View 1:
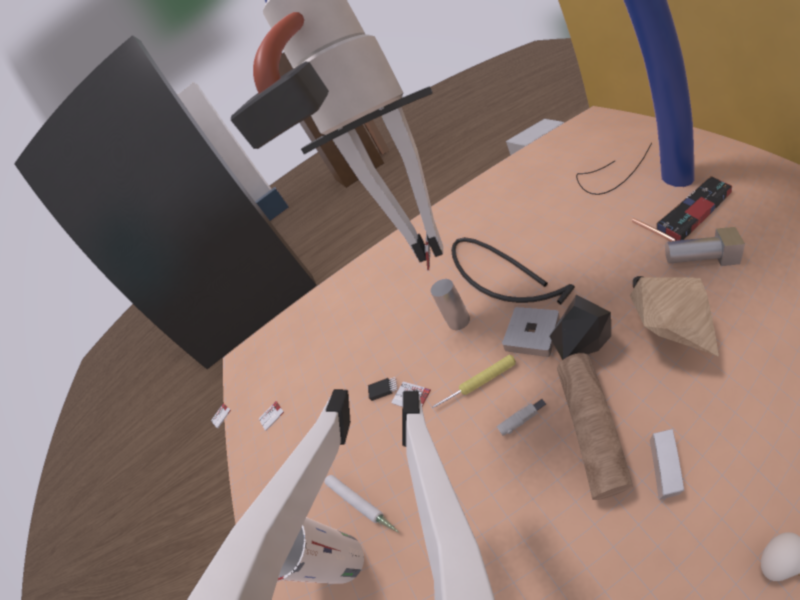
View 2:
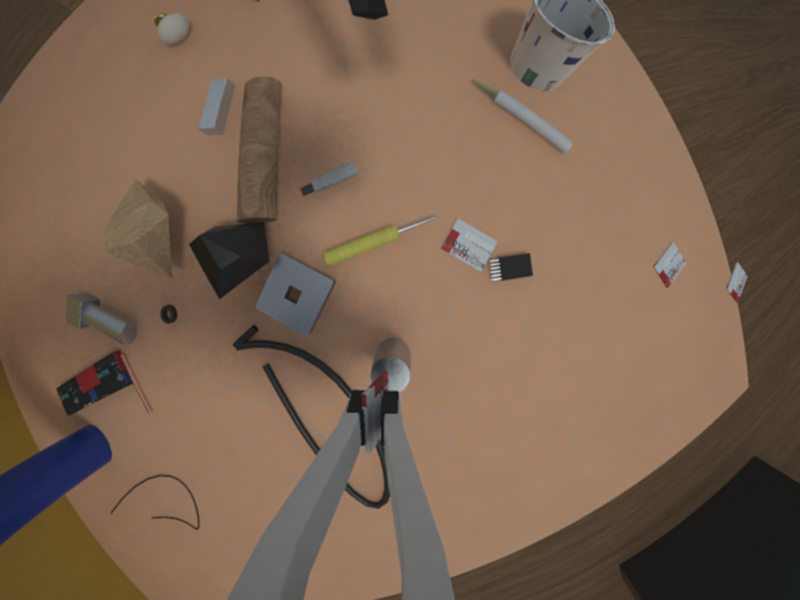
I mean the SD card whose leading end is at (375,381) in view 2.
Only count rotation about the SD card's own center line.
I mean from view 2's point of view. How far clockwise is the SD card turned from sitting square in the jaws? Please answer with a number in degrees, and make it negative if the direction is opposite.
+19.0
